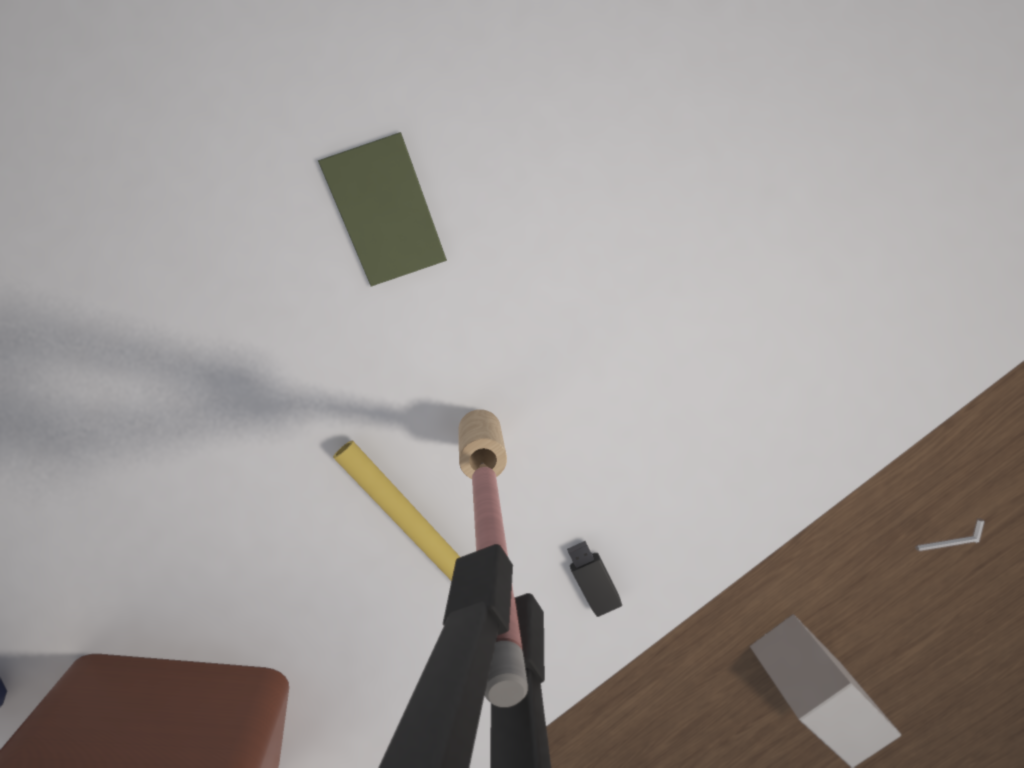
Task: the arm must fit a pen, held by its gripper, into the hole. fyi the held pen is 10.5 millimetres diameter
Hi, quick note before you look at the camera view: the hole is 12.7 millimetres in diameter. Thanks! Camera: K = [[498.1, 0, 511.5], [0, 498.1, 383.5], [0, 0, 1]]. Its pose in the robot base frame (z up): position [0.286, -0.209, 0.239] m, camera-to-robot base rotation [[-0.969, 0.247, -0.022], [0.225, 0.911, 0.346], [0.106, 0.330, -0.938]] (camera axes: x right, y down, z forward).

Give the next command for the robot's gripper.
It's lined up and straight, so slide it straight in.

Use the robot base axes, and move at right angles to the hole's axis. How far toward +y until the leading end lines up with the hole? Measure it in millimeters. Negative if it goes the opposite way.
-0.1

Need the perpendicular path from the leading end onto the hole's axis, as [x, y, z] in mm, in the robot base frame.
[-0.4, -0.1, 0.0]

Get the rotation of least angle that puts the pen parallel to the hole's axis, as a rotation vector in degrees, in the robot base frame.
[0, 0, 0]

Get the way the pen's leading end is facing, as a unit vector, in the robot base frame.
[0.00, 0.00, -1.00]

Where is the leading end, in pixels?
(482, 463)

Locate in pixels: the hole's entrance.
(483, 460)

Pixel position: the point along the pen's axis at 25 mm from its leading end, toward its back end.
(485, 492)

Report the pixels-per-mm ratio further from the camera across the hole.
1.9

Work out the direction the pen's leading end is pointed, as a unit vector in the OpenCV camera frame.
[-0.10, -0.33, 0.94]

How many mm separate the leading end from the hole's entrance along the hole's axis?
2.1 mm

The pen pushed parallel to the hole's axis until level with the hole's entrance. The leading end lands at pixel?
(482, 461)

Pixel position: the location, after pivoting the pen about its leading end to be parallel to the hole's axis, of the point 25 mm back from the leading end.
(485, 492)
